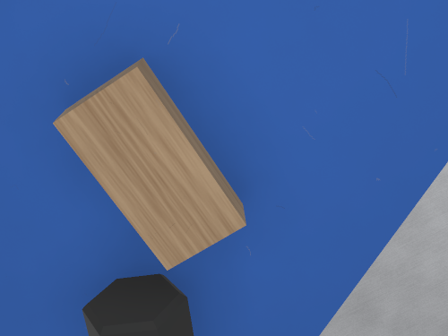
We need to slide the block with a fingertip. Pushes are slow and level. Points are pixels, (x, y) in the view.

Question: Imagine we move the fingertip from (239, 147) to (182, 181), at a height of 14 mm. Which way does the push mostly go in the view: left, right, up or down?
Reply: left

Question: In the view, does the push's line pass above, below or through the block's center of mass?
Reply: Below it

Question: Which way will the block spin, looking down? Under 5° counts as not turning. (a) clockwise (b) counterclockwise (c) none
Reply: a
